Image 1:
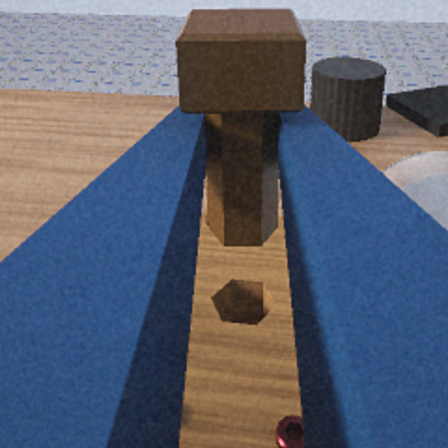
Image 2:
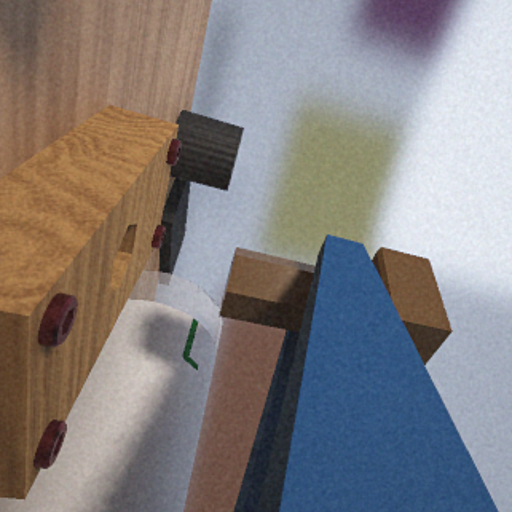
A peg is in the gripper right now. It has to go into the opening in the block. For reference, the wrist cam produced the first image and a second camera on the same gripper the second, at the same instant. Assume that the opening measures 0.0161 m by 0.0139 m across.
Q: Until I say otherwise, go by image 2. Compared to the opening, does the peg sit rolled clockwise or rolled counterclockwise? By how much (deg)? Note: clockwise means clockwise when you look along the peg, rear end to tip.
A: counterclockwise, 8°
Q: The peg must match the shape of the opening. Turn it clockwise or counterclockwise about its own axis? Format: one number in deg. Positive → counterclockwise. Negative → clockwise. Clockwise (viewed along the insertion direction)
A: -8
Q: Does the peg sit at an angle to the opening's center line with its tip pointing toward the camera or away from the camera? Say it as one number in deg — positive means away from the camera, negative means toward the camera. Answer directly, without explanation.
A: 0
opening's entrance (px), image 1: (243,300)
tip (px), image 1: (242,227)
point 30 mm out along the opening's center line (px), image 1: (242,194)
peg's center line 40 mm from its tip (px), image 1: (241,54)
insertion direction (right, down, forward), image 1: [0.01, 0.92, 0.40]
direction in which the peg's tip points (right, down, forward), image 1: [0.01, 0.92, 0.40]
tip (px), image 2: (227,280)
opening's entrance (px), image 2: (123,257)
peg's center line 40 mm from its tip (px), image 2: (395,317)
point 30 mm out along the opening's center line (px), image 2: (265,288)
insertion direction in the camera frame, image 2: [-0.94, -0.25, -0.22]
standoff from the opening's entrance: 22 mm
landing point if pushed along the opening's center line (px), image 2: (123,257)
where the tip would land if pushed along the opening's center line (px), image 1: (243,301)
